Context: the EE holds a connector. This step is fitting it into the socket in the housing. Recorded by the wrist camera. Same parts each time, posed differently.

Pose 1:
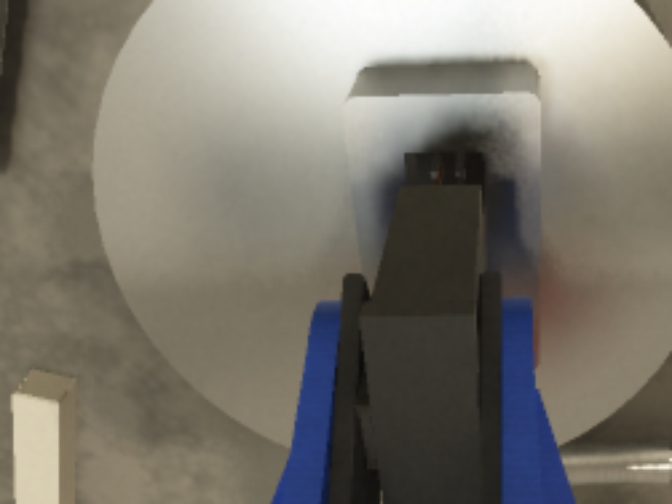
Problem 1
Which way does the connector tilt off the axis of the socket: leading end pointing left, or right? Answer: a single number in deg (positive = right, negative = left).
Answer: 0.2

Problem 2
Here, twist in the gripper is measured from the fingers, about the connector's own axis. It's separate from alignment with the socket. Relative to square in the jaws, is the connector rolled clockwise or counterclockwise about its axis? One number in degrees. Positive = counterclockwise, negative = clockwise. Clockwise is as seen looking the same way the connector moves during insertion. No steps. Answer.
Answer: 0.0

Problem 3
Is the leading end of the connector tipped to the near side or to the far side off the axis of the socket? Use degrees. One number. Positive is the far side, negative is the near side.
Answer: -0.1

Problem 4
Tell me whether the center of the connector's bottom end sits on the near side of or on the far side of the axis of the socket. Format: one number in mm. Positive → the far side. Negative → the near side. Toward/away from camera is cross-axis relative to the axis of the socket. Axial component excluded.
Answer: 0.0

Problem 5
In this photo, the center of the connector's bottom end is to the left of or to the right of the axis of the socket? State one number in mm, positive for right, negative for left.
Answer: 0.2
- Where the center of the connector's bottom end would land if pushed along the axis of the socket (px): (450, 247)

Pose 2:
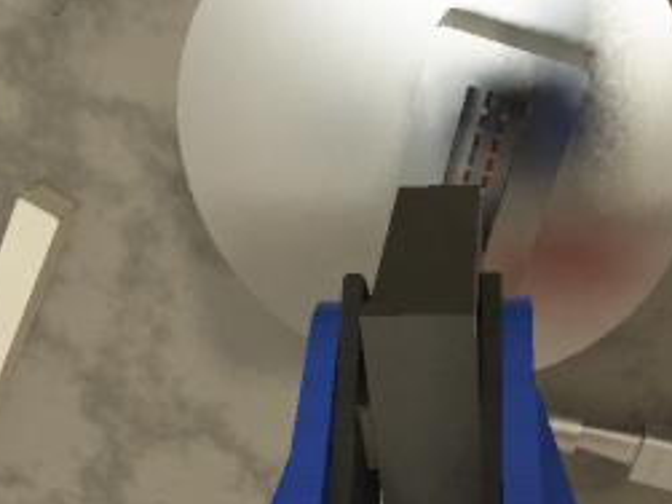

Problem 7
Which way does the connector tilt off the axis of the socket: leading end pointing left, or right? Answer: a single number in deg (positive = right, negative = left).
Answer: -4.6

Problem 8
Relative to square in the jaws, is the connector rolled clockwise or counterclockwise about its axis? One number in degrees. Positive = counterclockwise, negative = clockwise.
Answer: 0.0

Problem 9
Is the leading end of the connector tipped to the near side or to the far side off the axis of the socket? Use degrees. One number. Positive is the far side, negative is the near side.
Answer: 0.0

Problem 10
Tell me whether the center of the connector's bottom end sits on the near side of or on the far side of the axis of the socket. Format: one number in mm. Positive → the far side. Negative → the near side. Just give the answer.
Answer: -0.2

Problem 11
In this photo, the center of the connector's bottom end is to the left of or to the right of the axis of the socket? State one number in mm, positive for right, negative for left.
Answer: 0.0
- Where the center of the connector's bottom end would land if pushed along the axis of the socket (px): (477, 173)

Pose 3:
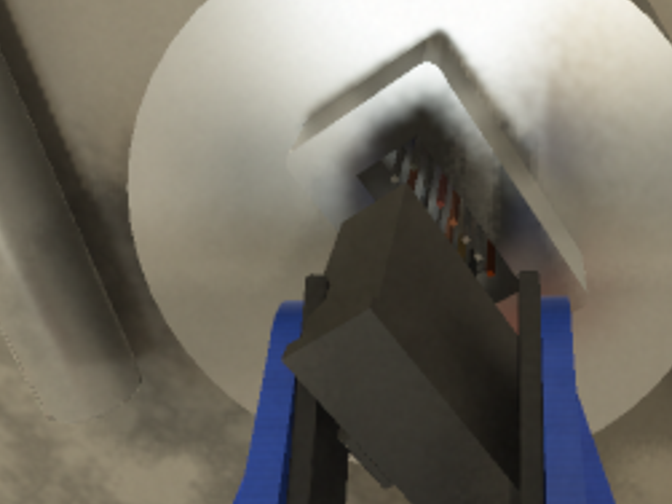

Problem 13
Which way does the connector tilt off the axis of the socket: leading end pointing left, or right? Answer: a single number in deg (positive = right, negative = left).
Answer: 0.1

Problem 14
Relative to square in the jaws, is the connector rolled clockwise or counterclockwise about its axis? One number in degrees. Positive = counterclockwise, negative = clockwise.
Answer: 31.3

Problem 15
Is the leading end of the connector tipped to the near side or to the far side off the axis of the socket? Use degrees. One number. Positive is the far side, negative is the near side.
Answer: 0.4

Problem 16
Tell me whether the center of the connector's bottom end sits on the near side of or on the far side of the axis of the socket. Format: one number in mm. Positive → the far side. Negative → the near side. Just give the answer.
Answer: 0.0

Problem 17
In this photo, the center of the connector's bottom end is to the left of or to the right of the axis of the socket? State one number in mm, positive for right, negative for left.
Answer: 0.0
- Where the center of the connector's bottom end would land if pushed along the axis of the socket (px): (443, 234)

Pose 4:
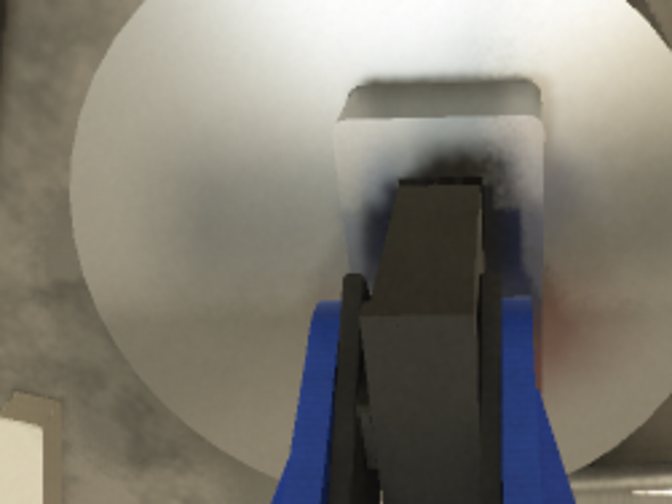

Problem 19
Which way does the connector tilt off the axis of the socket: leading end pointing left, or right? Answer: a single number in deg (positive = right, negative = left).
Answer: 0.0

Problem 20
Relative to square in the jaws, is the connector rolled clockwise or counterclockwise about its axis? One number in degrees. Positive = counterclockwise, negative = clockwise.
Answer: 0.0

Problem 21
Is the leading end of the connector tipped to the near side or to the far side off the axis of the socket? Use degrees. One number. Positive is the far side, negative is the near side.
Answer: 0.0

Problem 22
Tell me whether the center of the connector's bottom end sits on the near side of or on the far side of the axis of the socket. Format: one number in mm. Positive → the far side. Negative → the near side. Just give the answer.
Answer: 0.0

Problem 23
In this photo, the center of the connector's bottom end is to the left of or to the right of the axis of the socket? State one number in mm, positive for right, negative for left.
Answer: 0.0
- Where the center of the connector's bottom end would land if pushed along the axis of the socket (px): (446, 277)

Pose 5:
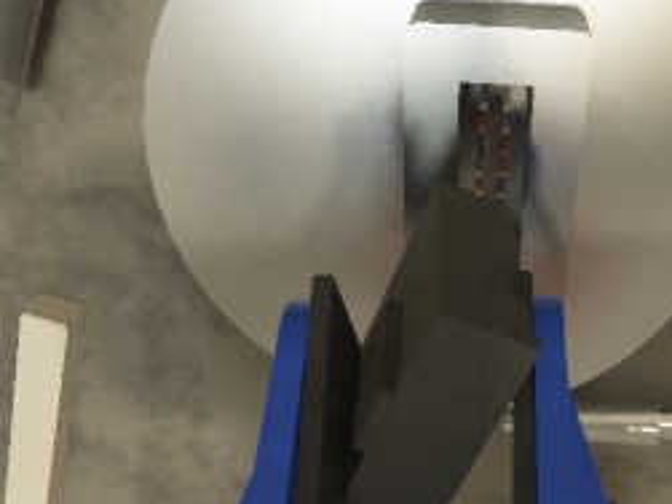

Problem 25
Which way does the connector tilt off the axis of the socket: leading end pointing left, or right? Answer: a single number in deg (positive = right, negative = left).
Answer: -3.4

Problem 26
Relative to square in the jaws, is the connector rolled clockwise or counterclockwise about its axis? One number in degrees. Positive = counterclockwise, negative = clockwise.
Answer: -26.7

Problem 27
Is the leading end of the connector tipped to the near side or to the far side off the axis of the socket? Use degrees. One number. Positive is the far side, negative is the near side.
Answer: -1.1

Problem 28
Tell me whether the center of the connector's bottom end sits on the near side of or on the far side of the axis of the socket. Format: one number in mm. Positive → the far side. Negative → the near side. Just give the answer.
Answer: 4.3

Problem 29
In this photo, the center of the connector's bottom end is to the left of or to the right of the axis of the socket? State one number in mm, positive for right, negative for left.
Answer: -5.1
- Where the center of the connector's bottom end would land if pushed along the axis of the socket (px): (442, 210)

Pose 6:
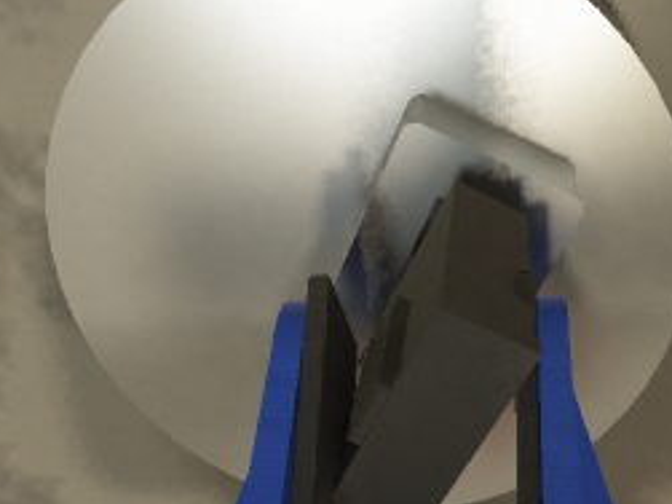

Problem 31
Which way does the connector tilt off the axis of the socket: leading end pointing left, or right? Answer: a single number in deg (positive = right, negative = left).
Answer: 0.9

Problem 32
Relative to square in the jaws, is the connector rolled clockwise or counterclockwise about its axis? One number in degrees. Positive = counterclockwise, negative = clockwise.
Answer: -29.4

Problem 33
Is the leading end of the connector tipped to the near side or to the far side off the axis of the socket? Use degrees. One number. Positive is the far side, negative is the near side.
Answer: -2.8

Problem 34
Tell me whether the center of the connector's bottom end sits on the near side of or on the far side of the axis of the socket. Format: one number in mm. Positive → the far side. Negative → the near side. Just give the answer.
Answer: -3.3

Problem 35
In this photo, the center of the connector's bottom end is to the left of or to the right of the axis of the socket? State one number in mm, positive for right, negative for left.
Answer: 1.0
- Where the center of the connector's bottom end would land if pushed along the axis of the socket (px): (443, 270)
